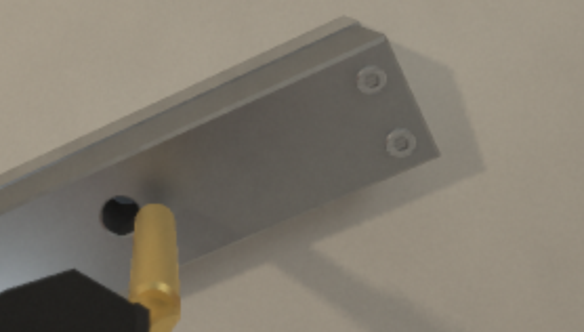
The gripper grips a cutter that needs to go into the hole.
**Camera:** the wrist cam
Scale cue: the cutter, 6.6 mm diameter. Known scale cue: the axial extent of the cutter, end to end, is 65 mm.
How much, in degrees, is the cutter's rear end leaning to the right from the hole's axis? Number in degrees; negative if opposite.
0.6

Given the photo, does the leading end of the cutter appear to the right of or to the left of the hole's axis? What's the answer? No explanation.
right

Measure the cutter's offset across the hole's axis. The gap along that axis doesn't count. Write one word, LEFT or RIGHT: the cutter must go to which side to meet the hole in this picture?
LEFT

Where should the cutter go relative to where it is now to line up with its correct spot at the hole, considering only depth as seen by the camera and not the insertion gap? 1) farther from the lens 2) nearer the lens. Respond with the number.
1

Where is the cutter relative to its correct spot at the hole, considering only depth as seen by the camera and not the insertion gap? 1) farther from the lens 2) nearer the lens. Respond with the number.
2

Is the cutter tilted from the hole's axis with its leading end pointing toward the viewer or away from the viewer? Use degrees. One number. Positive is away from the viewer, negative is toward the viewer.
-0.2
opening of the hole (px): [121, 216]
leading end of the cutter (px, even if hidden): [155, 221]
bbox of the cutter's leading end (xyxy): [139, 205, 171, 236]
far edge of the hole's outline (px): [119, 235]
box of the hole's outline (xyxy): [101, 197, 140, 236]
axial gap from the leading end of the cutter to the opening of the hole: 6.6 mm
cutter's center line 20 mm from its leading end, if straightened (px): [153, 275]
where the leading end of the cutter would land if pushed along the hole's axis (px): [155, 207]
